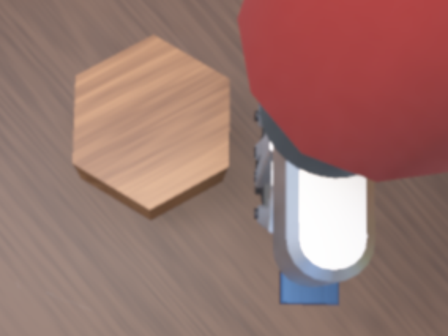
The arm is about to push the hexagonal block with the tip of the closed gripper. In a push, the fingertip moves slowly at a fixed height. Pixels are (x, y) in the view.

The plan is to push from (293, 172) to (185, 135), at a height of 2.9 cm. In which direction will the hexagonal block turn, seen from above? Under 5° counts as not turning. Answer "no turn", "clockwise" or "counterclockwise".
no turn

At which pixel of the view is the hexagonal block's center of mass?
(152, 130)

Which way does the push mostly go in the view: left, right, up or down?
left
